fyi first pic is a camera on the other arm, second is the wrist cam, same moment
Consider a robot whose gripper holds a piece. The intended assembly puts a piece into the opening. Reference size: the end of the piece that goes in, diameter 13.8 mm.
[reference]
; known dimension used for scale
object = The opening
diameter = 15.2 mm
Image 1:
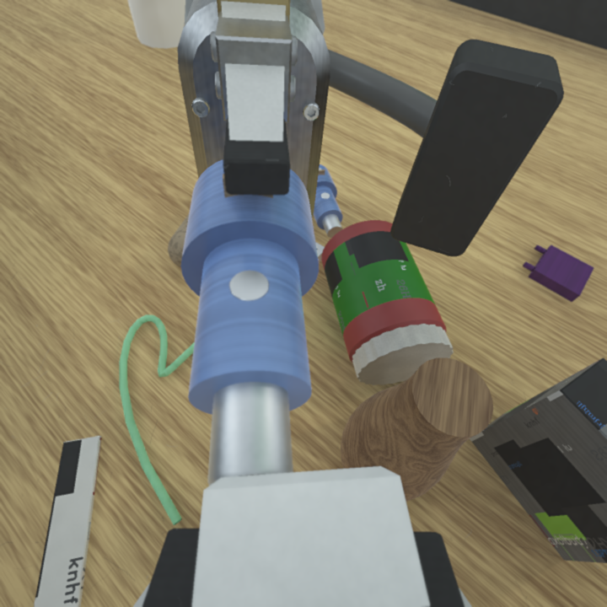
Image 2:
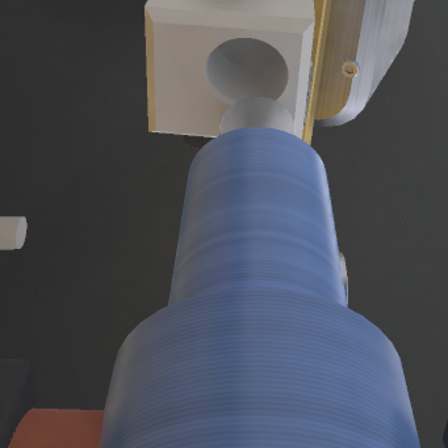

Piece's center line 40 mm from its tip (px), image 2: (257, 337)
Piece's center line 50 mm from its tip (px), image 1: (251, 259)
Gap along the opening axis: 0.6 mm
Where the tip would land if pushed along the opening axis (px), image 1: (251, 487)

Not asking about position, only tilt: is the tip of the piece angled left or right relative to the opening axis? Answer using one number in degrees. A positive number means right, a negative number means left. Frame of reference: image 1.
0.9

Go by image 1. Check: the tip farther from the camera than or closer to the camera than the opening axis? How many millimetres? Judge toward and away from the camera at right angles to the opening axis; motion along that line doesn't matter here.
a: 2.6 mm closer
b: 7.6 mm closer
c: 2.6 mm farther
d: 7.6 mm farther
a

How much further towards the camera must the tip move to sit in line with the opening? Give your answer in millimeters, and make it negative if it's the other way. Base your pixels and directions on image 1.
-2.6
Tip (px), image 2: (257, 125)
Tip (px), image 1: (251, 483)
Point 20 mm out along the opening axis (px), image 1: (306, 379)
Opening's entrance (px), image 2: (246, 74)

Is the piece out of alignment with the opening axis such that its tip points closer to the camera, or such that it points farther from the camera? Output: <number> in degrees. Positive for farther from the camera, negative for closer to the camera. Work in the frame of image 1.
3.5

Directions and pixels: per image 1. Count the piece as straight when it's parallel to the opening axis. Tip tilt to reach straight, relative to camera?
3.5° toward the camera.
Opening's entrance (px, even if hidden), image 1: (315, 486)
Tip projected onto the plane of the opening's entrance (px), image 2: (257, 123)
